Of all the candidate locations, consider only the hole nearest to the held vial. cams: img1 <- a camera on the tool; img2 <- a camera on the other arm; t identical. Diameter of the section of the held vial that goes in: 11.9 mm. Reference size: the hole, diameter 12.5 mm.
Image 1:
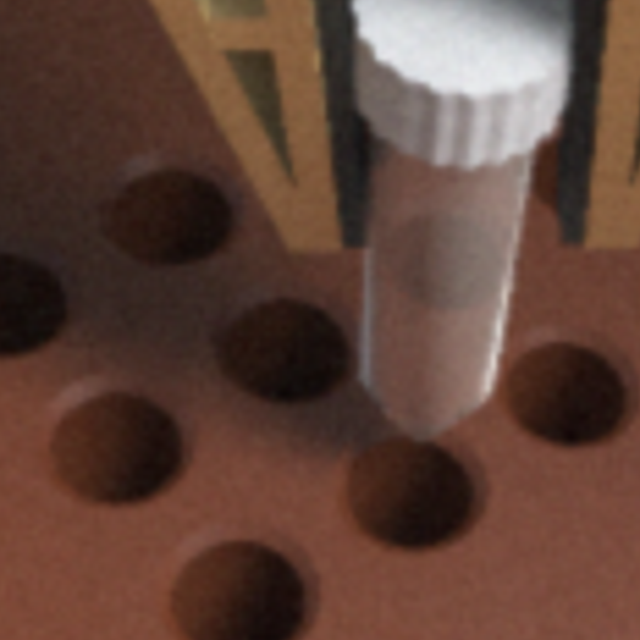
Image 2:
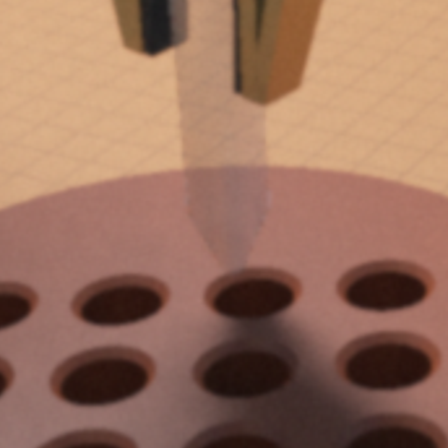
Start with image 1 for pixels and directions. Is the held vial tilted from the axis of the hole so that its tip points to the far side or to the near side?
far side
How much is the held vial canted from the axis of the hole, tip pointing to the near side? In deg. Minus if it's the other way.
-2
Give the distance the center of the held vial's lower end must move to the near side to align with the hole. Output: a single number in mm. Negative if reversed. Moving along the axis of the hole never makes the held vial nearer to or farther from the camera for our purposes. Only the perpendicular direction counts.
3.2
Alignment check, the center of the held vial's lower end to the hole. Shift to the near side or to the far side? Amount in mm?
near side, 3.2 mm
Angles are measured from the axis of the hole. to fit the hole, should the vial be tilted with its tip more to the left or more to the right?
left
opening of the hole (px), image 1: (410, 484)
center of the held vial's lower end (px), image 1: (420, 427)
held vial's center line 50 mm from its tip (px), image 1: (462, 46)
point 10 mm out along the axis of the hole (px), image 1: (419, 429)
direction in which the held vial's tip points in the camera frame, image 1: [-0.09, 0.41, 0.91]
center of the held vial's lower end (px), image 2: (232, 270)
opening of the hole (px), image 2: (253, 292)
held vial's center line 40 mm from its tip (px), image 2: (215, 16)
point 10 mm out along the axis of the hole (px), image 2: (246, 234)
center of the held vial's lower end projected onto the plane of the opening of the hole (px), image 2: (236, 300)
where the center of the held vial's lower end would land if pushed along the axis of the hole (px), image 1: (416, 456)
